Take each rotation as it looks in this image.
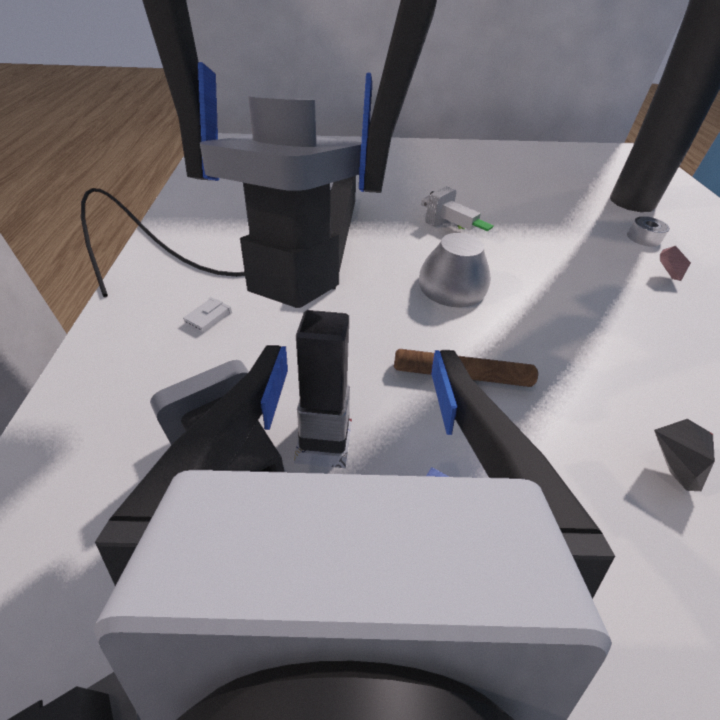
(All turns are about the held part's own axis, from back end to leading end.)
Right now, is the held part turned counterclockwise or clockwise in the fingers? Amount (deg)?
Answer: Clockwise, 28°
